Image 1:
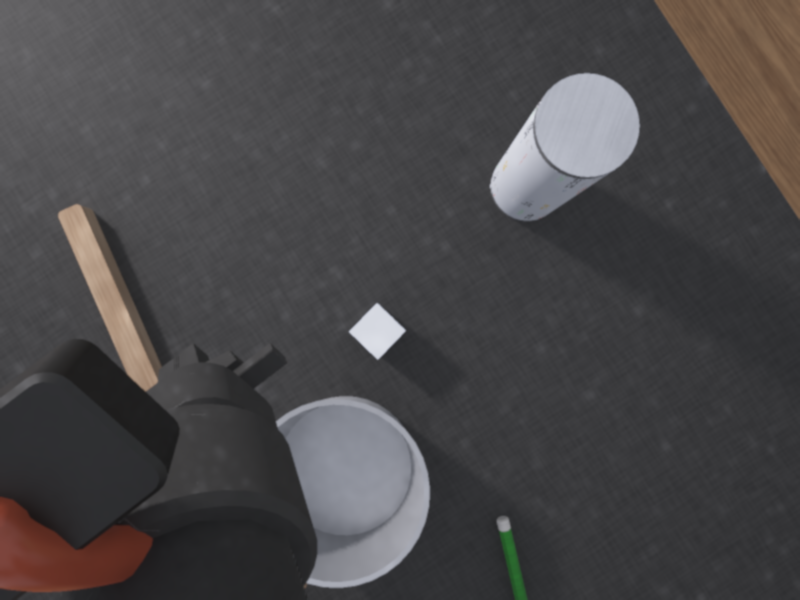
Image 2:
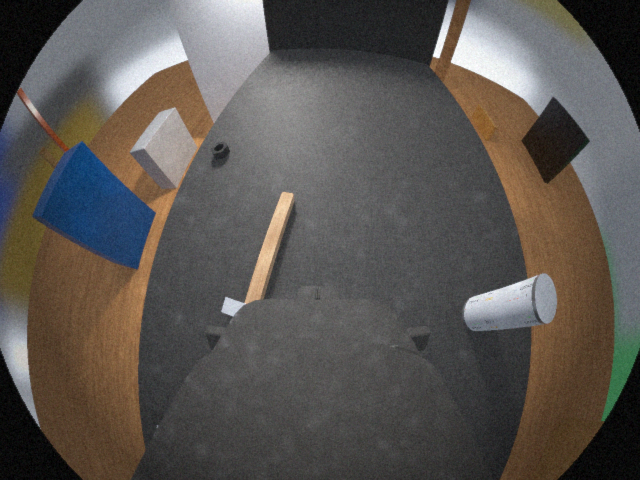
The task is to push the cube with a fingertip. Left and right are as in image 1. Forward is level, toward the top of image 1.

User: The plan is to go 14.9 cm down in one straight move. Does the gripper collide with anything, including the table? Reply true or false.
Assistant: true
